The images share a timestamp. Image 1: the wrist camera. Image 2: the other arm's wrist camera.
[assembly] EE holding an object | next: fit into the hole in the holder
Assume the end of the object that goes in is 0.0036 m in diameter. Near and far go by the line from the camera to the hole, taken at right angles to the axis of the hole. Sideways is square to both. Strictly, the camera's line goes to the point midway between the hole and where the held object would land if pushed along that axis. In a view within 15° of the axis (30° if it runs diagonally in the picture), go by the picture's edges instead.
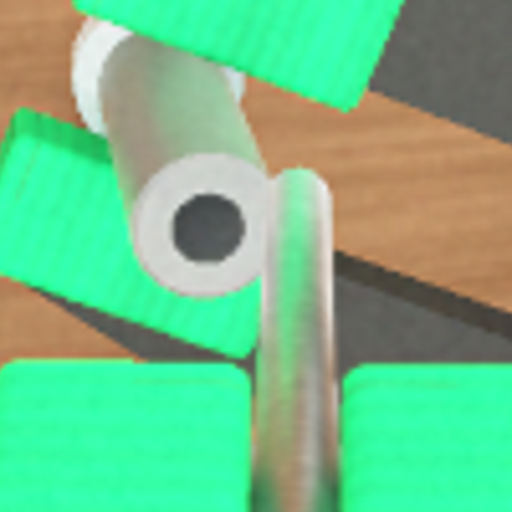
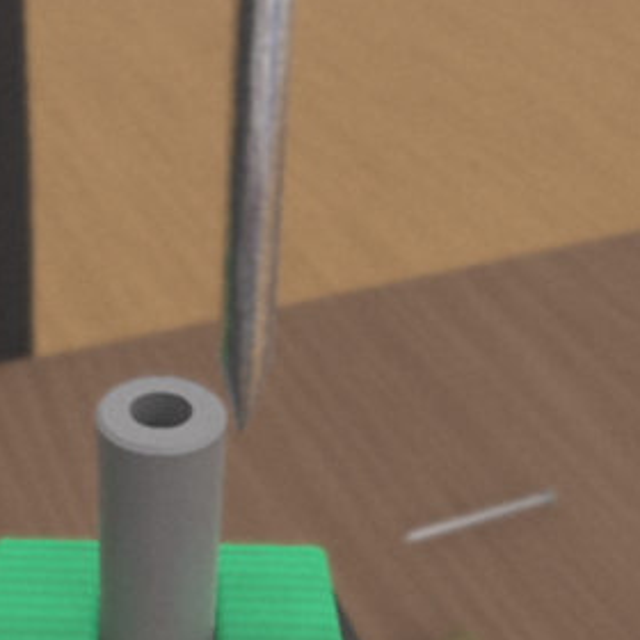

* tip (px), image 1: [297, 171]
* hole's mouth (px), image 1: [208, 228]
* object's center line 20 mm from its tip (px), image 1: [297, 283]
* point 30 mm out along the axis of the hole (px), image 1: [284, 464]
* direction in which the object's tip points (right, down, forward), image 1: [0.02, -0.14, 0.99]
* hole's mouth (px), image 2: [161, 409]
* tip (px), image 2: [241, 431]
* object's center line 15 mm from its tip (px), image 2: [252, 209]
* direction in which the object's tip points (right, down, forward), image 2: [-0.01, 0.94, 0.35]
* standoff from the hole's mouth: 0.9 mm
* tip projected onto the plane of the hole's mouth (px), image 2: [240, 441]
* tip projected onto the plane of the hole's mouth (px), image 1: [295, 166]
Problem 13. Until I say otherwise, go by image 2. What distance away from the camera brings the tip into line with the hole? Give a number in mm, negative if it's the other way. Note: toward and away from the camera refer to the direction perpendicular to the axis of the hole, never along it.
+3.2
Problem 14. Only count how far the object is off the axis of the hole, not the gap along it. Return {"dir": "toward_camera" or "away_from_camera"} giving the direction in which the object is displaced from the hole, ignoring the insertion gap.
{"dir": "toward_camera"}
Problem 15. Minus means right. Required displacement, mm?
5.5 mm
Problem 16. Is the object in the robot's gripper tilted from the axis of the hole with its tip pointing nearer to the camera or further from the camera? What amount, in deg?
10 degrees nearer
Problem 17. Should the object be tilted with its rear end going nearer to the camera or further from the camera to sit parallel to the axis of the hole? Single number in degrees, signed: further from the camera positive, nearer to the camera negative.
-10
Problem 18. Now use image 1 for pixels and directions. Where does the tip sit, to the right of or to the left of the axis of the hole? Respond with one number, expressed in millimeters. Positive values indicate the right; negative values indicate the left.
+6.1
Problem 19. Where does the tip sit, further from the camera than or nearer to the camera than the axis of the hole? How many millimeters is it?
1.6 mm nearer
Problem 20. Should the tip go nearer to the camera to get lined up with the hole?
no
